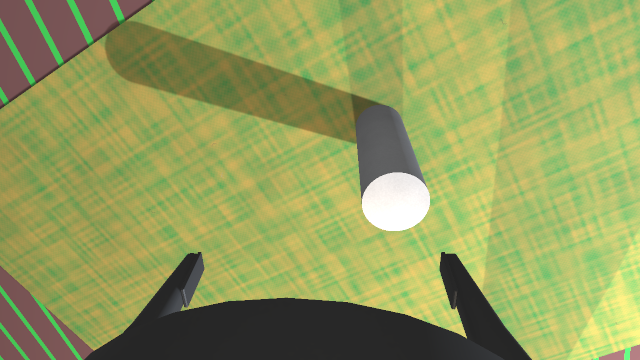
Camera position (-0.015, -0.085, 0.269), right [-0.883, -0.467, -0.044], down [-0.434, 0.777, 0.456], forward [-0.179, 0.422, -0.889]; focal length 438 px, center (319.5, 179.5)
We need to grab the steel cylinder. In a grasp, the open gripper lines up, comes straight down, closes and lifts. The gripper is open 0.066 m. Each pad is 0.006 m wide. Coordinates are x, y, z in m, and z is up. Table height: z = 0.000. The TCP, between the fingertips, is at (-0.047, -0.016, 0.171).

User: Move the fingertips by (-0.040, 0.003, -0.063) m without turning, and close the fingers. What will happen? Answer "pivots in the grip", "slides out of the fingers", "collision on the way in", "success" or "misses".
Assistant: misses

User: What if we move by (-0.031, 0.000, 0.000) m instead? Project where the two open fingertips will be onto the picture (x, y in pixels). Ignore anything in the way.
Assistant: (302, 302) and (531, 304)

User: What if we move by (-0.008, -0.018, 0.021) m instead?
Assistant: (238, 275) and (539, 276)

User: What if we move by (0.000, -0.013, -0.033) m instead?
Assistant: (244, 173) and (442, 171)

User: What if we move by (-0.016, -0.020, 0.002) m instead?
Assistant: (282, 237) and (538, 237)

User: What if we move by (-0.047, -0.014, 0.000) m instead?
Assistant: (371, 291) and (608, 292)

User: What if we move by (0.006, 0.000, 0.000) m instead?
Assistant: (183, 251) and (421, 251)

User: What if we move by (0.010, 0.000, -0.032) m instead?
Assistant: (202, 191) and (396, 189)

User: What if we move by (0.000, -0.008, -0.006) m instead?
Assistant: (219, 225) and (453, 225)
